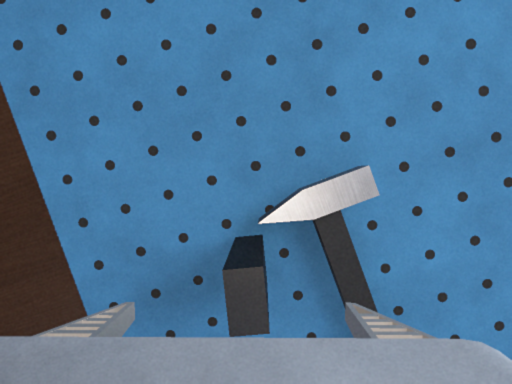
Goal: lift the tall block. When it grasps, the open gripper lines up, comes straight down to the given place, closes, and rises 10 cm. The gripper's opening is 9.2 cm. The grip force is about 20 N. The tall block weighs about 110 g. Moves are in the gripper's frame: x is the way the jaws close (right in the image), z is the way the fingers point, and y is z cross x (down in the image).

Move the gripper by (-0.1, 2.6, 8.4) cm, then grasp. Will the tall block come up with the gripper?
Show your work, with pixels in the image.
Open fingertips: (183, 291) and (310, 291)
Their height above the table: 8.1 cm
Way in: clear.
The fingers overlap it by 1.8 cm from their tips.
Width at the pads: 2.7 cm
Once gripped, the pads press on it about 5° from head-on.
Weight: about 110 g
Center of mass: (249, 275), 0.1 cm horizontally from the middle of where it's gripped
The pads can hold that.
Answer: Yes.
